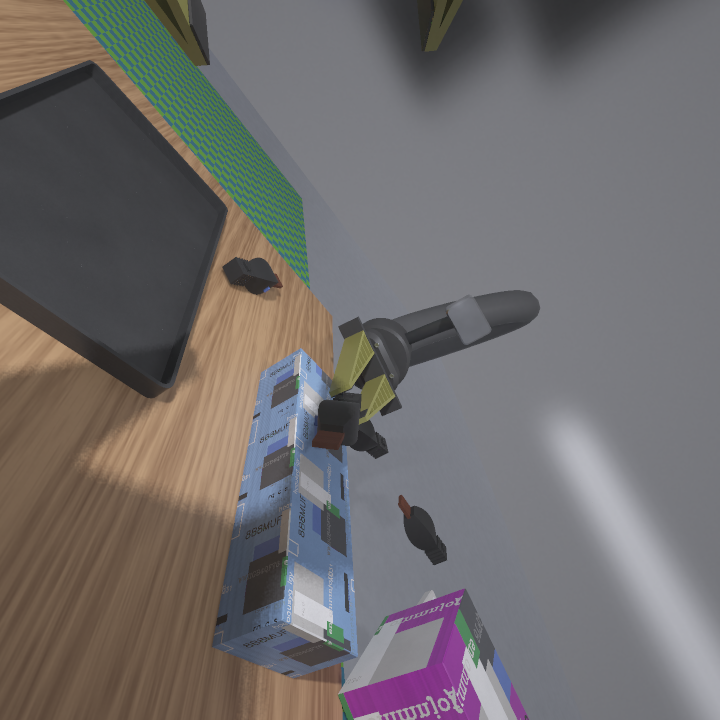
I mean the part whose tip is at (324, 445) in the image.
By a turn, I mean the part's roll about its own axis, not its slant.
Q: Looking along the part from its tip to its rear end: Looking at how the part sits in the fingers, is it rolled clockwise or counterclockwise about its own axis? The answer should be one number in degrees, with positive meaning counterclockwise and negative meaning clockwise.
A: -30
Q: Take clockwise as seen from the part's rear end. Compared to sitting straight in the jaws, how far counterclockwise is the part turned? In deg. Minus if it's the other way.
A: 30
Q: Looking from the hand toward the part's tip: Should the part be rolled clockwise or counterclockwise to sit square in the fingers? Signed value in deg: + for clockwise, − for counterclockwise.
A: 30
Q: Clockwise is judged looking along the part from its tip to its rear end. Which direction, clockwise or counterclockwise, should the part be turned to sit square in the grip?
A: Counterclockwise
